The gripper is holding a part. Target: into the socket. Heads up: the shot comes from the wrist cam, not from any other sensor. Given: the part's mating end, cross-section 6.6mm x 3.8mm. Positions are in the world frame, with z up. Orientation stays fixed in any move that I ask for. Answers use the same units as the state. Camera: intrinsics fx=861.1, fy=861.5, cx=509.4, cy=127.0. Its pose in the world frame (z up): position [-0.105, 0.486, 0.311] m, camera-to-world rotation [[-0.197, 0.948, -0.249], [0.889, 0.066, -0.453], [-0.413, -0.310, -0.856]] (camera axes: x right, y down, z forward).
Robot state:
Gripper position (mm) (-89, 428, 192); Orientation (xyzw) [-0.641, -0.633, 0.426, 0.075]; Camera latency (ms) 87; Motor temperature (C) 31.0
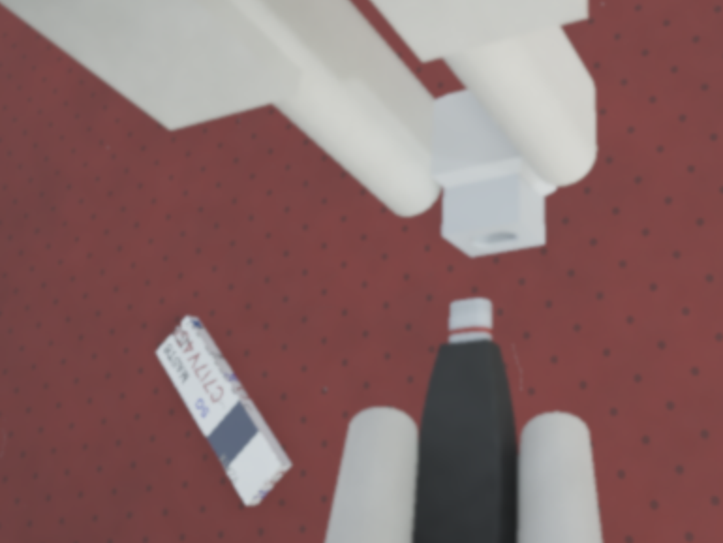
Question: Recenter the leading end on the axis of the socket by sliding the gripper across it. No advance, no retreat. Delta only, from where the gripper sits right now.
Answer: (-4, 8, 10)
